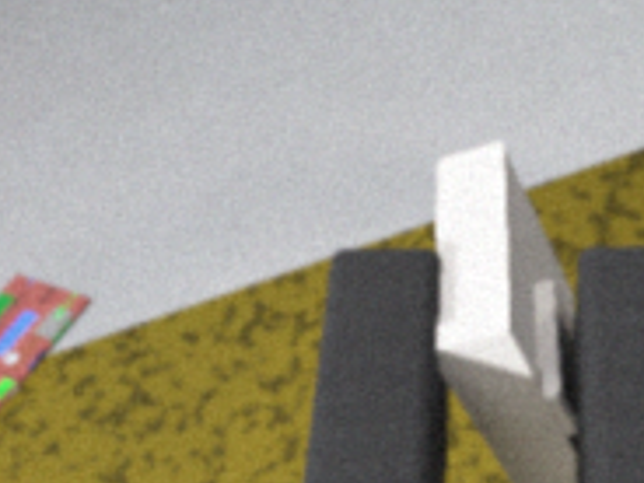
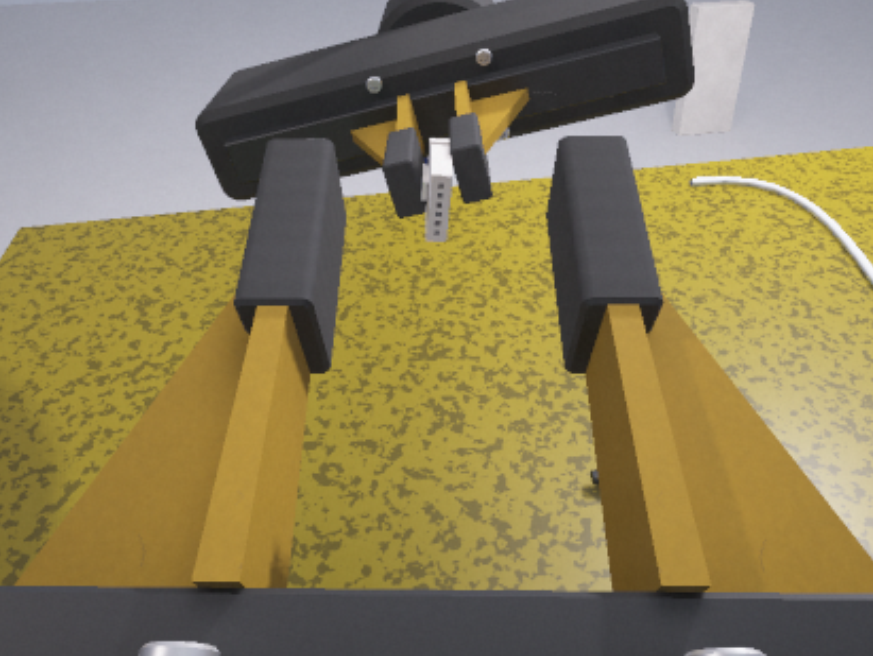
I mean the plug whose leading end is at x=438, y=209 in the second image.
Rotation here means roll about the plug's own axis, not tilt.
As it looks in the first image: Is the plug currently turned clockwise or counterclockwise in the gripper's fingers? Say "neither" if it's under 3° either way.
Counterclockwise
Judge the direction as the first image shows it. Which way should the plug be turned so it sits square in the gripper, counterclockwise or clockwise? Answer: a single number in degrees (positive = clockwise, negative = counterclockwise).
19.1
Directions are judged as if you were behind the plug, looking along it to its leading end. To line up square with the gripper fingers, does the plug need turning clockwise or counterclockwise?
Clockwise
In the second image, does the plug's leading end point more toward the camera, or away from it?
Toward
